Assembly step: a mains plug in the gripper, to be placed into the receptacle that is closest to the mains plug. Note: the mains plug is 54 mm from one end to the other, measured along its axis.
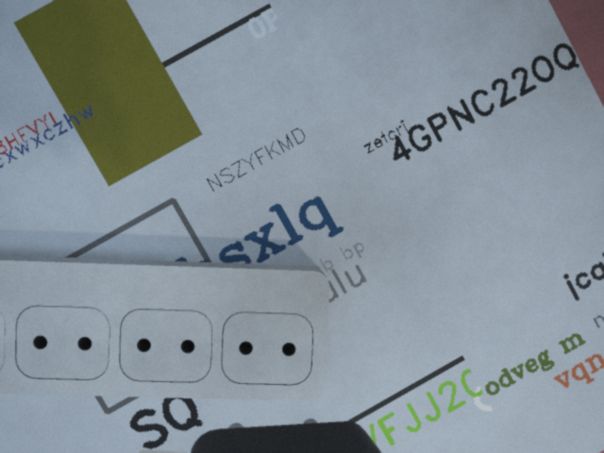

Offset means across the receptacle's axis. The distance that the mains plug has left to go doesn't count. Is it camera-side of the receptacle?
Yes.
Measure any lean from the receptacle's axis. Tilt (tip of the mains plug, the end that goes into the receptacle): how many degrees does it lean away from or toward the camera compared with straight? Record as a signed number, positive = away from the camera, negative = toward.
4°
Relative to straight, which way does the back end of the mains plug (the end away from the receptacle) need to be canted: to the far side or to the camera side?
Far side
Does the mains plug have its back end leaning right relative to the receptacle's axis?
yes
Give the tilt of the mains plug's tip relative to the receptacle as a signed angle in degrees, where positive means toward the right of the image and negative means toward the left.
-9°
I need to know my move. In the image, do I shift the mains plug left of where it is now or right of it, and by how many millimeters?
Left of it, 4 mm
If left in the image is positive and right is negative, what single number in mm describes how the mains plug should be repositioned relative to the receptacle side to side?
+4 mm
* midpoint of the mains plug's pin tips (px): (273, 428)
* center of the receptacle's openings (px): (267, 348)
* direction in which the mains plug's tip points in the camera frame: [-0.19, 0.01, 0.98]
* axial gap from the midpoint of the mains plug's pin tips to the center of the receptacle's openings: 84 mm
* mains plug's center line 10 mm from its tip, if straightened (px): (272, 449)
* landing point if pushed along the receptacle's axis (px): (278, 336)
